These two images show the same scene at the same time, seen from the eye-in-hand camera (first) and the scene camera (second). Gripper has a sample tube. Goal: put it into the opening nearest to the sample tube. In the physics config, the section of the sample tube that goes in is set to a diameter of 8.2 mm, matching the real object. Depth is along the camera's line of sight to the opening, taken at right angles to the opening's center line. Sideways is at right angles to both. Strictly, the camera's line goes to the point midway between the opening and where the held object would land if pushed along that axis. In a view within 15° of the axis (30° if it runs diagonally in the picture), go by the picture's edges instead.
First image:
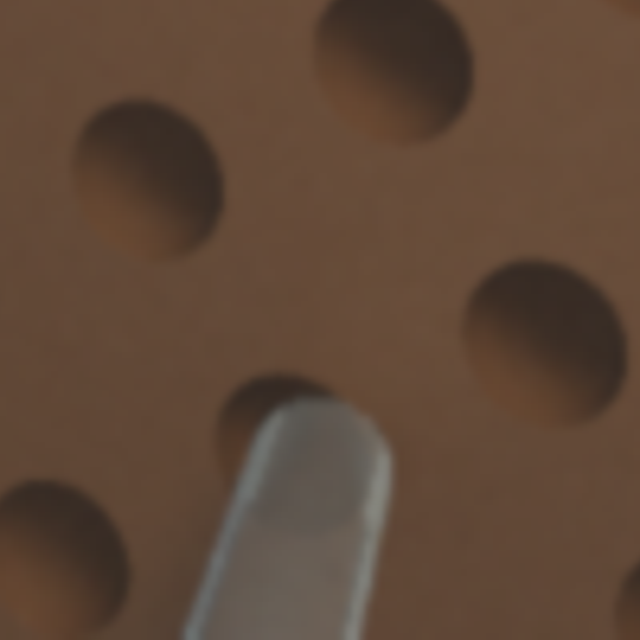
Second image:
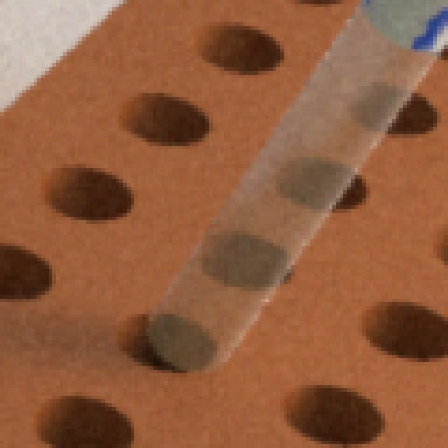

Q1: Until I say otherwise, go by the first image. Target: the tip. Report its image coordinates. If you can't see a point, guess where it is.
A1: (320, 468)

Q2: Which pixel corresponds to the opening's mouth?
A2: (292, 454)

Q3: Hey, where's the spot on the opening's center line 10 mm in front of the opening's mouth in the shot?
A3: (223, 569)

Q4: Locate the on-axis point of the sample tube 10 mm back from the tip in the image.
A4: (296, 553)

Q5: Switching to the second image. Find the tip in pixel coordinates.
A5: (183, 344)

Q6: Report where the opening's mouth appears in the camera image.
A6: (165, 342)

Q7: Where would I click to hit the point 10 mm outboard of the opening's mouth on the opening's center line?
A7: (183, 259)

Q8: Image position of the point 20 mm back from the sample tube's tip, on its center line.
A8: (279, 204)

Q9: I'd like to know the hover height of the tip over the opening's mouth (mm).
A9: 1

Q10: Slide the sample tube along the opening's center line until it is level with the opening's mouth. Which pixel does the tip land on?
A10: (181, 354)

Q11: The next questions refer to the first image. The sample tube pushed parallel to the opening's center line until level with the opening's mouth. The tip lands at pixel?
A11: (328, 454)

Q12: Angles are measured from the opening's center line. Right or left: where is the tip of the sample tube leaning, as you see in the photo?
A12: left

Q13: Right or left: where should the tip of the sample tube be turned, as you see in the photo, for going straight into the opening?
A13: right

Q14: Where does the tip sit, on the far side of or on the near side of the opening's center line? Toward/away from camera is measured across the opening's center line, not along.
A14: near side

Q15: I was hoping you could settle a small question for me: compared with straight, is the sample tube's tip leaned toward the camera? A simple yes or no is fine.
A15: No

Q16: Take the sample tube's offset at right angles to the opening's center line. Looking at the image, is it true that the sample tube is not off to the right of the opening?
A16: No

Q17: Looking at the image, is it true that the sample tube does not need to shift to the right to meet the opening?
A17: Yes
